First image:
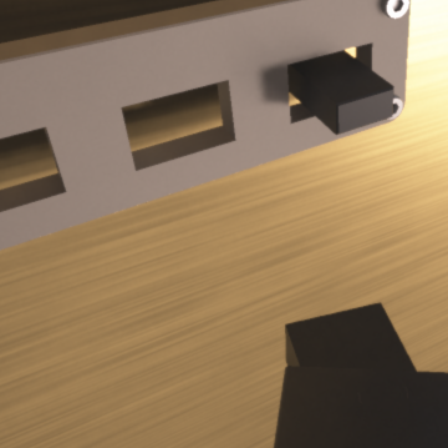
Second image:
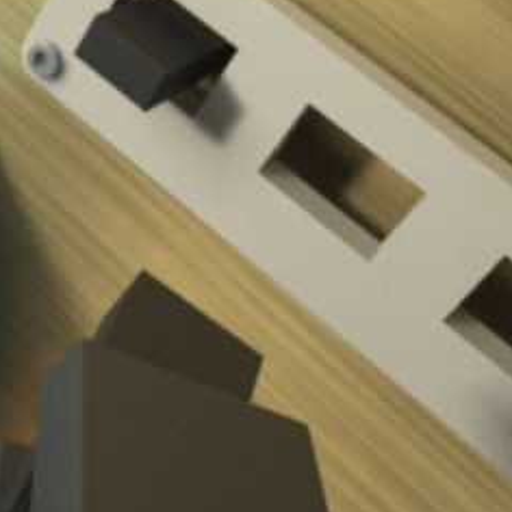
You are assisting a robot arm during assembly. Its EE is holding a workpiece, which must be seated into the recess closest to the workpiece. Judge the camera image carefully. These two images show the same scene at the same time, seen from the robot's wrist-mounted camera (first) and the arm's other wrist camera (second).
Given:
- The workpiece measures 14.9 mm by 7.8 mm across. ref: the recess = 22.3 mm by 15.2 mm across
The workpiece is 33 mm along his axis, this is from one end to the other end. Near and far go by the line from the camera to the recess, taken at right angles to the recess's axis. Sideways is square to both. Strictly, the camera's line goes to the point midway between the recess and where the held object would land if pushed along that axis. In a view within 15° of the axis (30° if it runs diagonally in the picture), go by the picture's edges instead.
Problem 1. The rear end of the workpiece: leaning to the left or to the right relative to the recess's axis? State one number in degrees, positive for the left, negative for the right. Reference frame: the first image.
+10.8

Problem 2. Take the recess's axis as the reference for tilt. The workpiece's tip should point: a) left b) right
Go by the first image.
a

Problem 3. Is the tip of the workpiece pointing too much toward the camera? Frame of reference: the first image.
No

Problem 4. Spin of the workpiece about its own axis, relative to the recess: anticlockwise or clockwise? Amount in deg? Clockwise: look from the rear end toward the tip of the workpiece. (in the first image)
clockwise, 3.0°

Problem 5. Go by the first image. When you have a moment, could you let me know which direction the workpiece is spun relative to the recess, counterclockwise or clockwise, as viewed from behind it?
Clockwise

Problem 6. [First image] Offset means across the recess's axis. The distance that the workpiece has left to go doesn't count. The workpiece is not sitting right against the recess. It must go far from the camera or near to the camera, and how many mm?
Near to the camera, by 5.0 mm.
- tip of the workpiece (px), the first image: [332, 329]
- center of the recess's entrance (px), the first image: [182, 125]
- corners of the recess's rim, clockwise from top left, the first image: [121, 107], [228, 79], [235, 140], [135, 171]
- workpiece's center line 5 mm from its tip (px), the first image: [343, 354]
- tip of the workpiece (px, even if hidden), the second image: [184, 332]
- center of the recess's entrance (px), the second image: [338, 182]
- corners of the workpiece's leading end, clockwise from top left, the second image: [145, 271], [259, 353], [221, 392], [111, 312]
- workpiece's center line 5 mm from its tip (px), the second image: [170, 363]
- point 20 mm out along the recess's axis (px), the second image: [296, 230]
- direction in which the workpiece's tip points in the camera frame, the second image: [0.31, -0.37, 0.88]
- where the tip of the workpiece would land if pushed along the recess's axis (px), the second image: [349, 154]
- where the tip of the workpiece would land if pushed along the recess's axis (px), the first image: [191, 142]

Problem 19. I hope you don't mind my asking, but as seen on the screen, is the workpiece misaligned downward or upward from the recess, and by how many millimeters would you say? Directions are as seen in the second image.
Upward, 4.9 mm

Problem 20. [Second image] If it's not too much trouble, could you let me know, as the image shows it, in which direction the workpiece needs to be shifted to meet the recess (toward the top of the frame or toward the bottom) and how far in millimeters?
Toward the bottom of the frame, 4.9 mm
